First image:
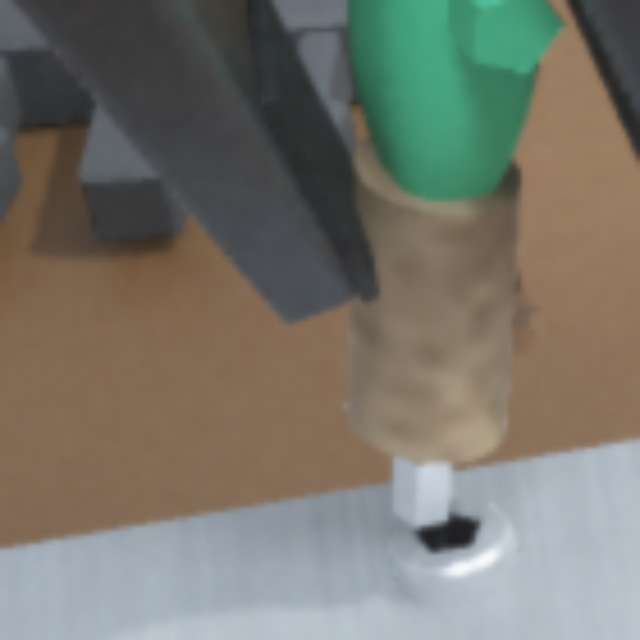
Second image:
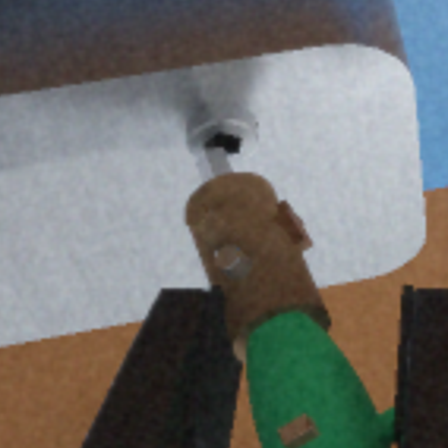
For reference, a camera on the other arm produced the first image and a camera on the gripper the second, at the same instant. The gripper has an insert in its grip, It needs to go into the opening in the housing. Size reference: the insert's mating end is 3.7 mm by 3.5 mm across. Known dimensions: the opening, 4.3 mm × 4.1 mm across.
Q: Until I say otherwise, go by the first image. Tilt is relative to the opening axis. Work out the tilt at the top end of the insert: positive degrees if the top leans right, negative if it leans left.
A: +13°
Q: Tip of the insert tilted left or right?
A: Left
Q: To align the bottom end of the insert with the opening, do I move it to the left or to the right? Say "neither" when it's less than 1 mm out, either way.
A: Right
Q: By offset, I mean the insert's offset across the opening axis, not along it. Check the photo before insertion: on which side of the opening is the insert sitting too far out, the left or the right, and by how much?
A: The left, 1 mm
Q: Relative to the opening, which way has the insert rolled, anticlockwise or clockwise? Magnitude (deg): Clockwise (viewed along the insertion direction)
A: Hard to tell from this view: probably between 6° anticlockwise and 39° anticlockwise. A closer look or another angle would help.
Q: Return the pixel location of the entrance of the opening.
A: (448, 532)
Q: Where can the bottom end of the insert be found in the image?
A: (421, 511)
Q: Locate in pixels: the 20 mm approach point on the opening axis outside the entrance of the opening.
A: (390, 278)
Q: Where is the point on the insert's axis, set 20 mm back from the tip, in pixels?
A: (434, 250)
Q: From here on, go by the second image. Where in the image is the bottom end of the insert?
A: (211, 157)
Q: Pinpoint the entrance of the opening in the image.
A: (223, 145)
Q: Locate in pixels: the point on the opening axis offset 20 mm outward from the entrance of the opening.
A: (235, 287)
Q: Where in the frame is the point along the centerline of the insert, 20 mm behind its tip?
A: (265, 291)
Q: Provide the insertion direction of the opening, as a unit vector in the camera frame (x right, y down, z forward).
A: [-0.22, -0.74, 0.63]
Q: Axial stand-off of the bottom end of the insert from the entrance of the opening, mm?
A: 2 mm
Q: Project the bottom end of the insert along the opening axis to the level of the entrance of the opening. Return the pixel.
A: (210, 145)
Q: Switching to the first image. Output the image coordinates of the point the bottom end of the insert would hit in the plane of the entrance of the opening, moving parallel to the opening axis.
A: (427, 533)
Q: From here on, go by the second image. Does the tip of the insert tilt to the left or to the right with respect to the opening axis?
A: Left
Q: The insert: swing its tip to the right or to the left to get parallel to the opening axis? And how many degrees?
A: Right, 13°
